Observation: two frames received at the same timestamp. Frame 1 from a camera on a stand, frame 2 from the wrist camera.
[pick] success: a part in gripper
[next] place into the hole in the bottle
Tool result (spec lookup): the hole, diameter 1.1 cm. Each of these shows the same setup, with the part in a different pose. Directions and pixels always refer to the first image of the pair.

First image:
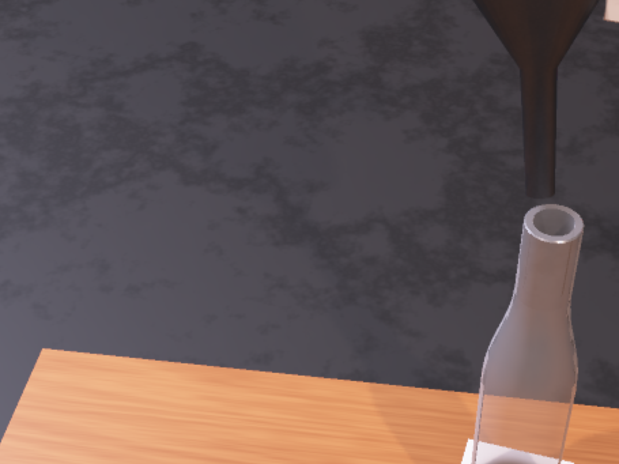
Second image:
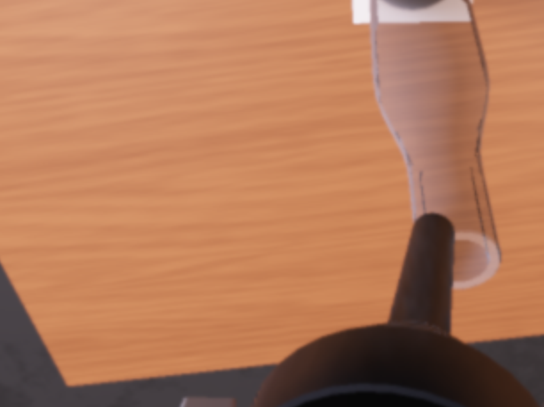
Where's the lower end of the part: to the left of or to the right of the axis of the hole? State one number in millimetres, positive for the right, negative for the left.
-4.7

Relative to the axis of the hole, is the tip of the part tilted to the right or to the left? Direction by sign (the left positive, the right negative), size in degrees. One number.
-9

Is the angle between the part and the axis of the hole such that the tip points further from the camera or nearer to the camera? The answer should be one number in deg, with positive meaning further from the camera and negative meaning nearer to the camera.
-17

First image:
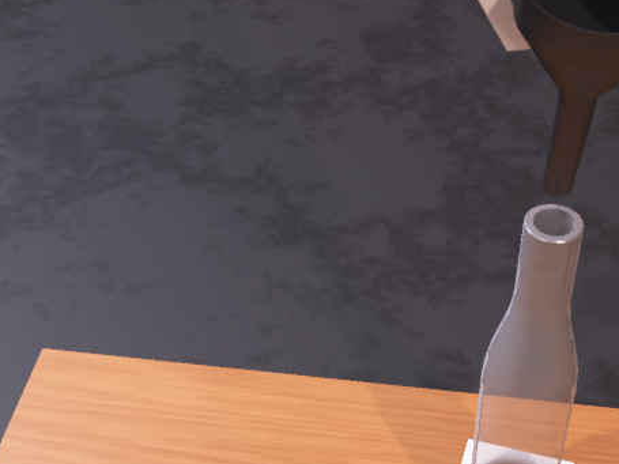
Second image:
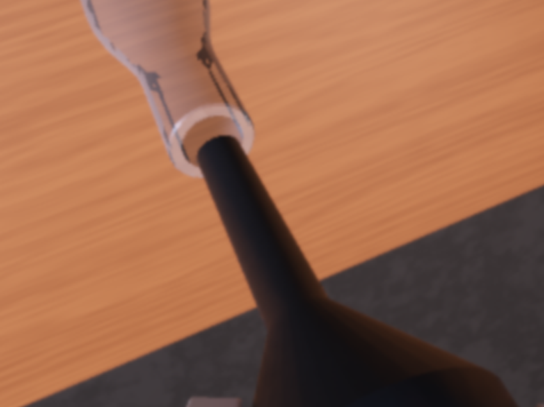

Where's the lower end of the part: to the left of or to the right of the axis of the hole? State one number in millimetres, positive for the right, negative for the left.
-0.7

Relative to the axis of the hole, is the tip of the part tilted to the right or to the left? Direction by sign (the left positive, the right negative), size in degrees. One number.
+3

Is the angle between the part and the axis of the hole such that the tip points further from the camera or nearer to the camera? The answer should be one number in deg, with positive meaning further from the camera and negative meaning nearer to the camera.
+9

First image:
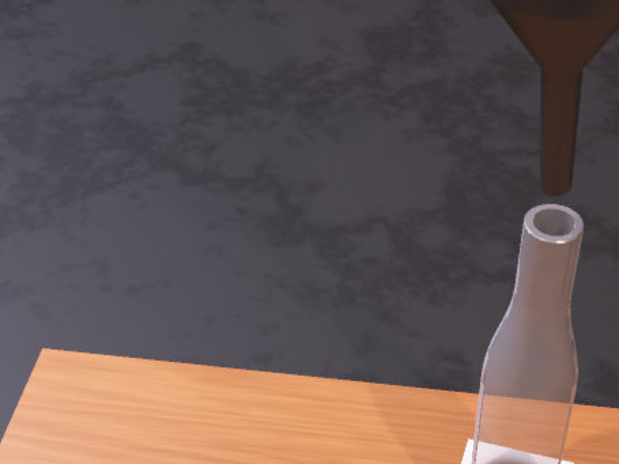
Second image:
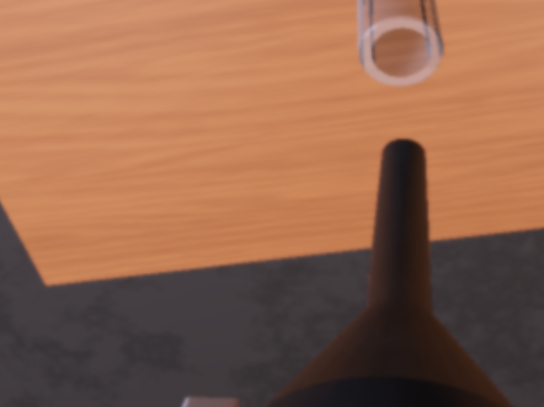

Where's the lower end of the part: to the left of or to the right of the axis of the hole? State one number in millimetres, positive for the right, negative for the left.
-1.0

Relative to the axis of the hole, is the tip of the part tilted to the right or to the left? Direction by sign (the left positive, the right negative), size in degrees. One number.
-5

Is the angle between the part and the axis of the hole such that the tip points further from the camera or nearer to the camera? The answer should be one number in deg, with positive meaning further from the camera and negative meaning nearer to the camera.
0

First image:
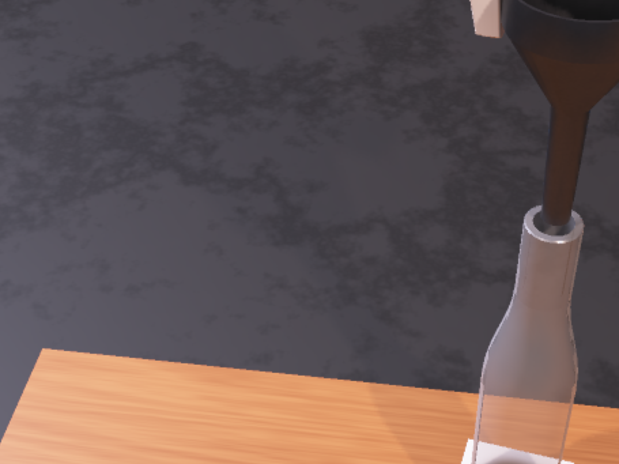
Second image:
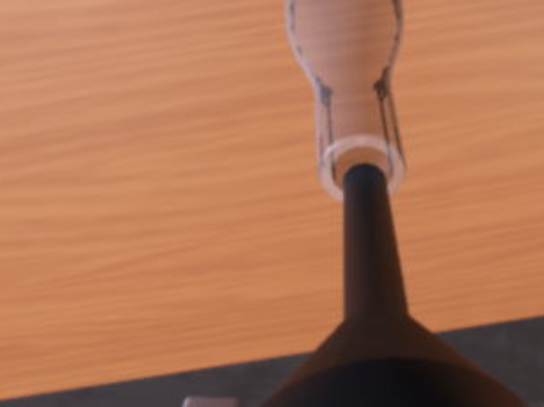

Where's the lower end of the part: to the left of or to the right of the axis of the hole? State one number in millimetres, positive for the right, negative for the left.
+0.2

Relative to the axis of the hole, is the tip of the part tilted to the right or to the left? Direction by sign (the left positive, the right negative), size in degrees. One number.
-1

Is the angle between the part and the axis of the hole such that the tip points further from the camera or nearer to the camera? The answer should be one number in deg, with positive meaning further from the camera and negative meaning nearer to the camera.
-2

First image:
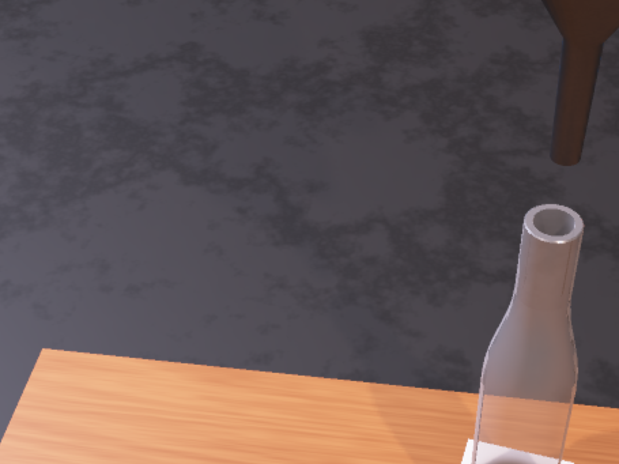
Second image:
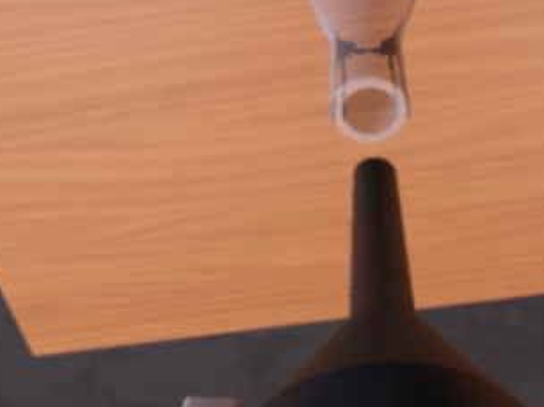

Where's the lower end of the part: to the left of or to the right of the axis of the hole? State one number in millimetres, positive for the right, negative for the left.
+0.1

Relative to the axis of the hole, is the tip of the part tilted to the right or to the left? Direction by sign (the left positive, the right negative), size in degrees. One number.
0

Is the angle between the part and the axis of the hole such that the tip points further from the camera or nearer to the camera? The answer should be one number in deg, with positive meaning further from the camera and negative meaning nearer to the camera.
0
